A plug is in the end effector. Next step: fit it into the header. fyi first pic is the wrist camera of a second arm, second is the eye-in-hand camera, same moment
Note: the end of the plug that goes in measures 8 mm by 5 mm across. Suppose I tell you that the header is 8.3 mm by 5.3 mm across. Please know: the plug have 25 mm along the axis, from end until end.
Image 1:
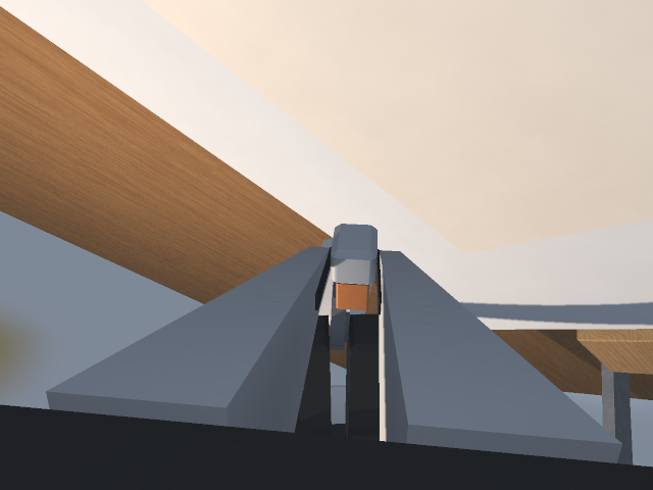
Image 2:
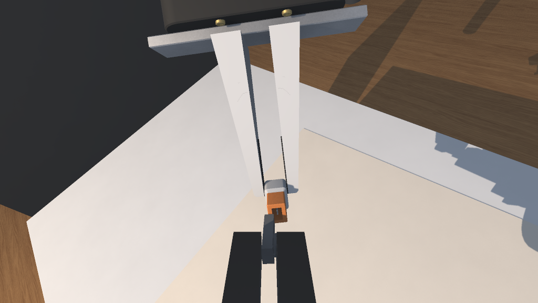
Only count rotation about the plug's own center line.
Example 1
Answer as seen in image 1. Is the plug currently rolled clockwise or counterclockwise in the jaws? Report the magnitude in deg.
5° clockwise
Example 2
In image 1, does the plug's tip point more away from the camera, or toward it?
toward
